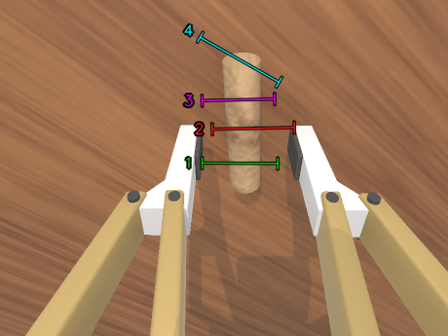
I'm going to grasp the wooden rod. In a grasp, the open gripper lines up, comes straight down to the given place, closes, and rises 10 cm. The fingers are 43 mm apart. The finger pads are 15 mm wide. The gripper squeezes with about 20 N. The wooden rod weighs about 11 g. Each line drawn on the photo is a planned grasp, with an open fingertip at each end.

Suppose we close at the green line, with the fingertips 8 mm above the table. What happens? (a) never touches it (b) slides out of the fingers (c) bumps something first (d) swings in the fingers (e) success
e
